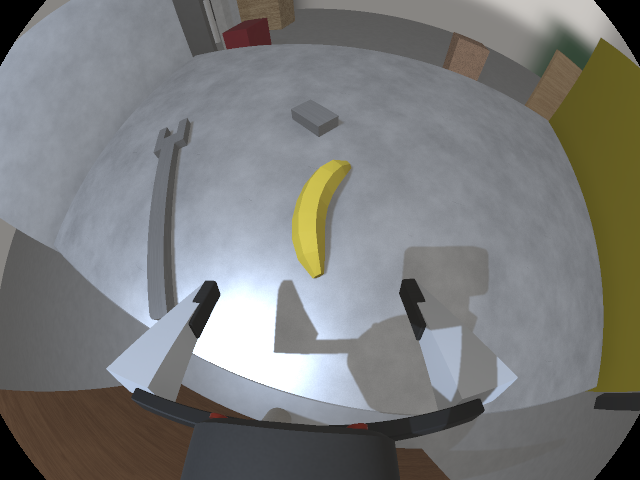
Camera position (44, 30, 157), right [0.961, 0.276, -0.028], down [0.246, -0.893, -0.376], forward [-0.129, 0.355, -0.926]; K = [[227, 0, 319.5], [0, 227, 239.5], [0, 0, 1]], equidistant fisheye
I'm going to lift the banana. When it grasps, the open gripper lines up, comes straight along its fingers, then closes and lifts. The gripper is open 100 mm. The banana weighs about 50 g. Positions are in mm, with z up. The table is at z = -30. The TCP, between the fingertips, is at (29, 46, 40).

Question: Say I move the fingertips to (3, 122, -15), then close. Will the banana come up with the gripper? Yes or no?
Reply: Yes
